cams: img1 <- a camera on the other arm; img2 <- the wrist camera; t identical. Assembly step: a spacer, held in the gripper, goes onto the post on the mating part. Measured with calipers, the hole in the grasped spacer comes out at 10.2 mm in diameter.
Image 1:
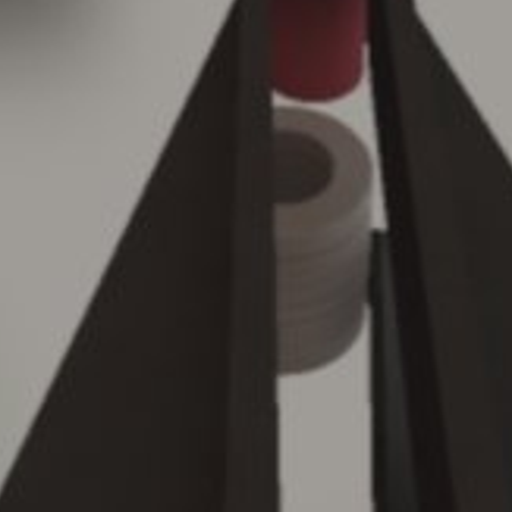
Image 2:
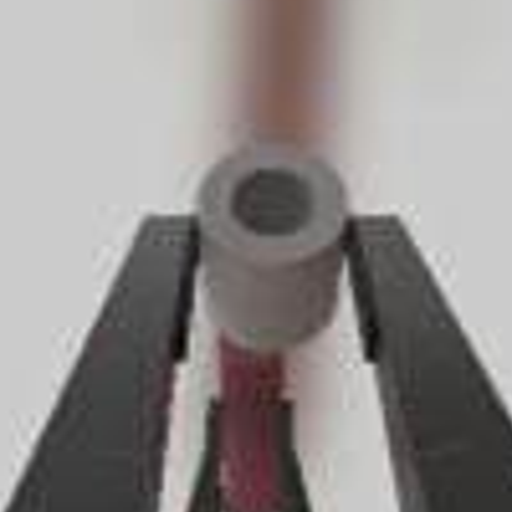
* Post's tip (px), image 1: [312, 68]
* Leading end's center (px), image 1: [282, 166]
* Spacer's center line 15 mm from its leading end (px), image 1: [280, 271]
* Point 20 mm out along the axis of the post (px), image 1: [308, 218]
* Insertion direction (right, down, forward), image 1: [0.00, -0.82, -0.57]
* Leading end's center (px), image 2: [271, 294]
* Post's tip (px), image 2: [251, 334]
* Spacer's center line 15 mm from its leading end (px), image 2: [272, 227]
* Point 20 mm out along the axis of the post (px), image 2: [250, 254]
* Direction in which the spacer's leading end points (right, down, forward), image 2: [0.00, 0.74, 0.68]
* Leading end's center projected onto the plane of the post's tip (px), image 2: [270, 339]
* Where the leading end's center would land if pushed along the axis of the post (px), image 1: [283, 74]

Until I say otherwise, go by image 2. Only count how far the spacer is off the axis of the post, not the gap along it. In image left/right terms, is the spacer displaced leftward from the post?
No

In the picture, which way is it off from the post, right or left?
right

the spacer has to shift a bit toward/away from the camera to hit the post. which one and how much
away, 1 mm

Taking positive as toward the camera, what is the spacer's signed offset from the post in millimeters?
+1 mm
